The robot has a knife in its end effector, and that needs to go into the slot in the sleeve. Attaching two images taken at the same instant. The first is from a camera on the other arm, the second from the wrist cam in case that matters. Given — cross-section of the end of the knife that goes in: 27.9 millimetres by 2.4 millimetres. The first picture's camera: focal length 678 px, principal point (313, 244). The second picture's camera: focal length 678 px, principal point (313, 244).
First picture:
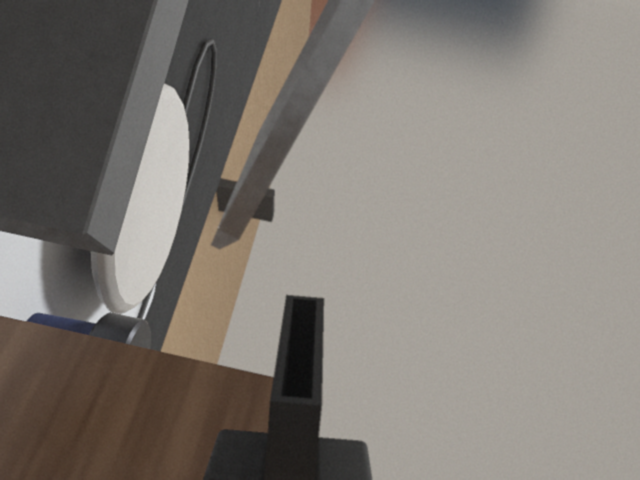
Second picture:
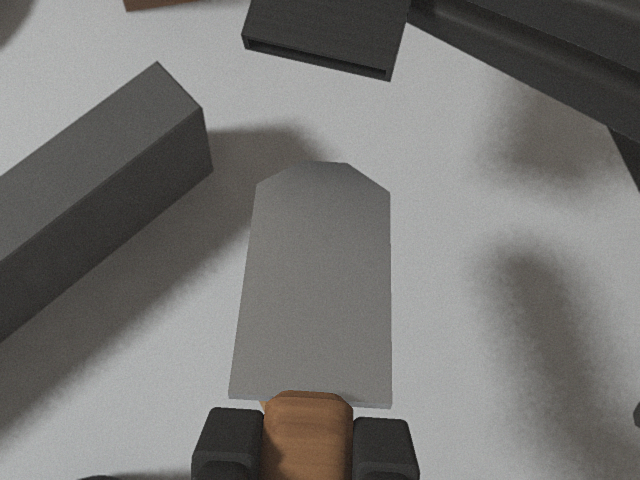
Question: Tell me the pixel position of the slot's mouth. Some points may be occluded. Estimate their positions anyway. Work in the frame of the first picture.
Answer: (301, 341)
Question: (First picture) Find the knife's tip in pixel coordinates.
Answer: (222, 227)
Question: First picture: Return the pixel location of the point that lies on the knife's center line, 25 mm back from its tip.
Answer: (319, 51)
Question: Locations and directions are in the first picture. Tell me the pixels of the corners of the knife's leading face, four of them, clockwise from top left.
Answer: (226, 208), (234, 212), (219, 249), (210, 245)
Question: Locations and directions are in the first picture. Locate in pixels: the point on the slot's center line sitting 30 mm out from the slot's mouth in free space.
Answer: (319, 130)
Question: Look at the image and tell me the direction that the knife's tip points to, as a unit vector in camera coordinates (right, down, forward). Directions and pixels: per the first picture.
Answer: [-0.47, 0.74, 0.48]
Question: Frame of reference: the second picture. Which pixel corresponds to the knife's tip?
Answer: (324, 163)
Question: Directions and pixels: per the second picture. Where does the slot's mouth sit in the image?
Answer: (316, 58)
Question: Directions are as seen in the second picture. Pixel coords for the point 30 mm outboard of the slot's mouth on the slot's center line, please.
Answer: (277, 194)
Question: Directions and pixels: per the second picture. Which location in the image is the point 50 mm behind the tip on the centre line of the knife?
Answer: (311, 377)
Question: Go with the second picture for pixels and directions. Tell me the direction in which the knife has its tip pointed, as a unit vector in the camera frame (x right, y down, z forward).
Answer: [0.06, -0.82, 0.58]
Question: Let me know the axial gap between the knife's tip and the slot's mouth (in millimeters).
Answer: 18 mm
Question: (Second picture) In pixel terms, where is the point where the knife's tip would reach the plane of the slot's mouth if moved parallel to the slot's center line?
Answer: (345, 87)
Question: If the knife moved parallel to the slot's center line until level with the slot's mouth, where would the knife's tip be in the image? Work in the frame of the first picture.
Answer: (217, 356)
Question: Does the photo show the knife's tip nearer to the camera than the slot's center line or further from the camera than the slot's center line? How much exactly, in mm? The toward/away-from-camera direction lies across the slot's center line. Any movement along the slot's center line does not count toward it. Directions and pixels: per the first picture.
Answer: Nearer, 6 mm
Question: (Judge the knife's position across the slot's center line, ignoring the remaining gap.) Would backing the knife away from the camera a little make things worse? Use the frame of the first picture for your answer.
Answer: No
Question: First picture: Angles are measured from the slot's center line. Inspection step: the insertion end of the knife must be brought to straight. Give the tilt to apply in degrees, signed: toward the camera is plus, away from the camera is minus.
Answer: 14°
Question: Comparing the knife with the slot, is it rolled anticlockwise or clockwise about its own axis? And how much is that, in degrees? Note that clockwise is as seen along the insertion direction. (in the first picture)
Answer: 0 degrees
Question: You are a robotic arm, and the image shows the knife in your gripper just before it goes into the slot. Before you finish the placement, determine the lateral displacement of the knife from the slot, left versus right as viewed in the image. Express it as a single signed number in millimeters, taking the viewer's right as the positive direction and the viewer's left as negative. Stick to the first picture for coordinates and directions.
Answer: -11 mm
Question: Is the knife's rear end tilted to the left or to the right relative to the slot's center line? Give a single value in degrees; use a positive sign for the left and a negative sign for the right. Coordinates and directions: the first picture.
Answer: -23
